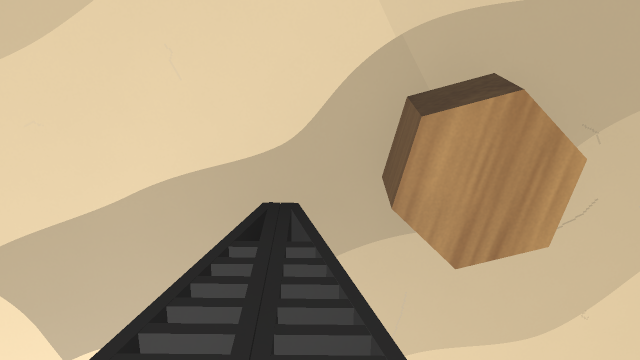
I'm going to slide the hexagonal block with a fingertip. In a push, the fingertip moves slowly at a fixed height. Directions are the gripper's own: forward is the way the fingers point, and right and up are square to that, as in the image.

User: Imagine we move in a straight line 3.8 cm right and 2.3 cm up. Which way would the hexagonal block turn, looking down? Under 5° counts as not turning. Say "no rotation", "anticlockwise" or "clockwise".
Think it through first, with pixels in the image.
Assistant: The push goes from [281, 230] to [424, 153].
In the image, it goes mostly right.
The center of mass is at [475, 168].
The push's line passes above the center of mass.
Pushing right, above the center of mass, turns it clockwise.
Answer: clockwise

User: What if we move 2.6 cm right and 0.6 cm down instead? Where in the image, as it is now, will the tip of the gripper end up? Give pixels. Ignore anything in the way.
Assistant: [375, 250]
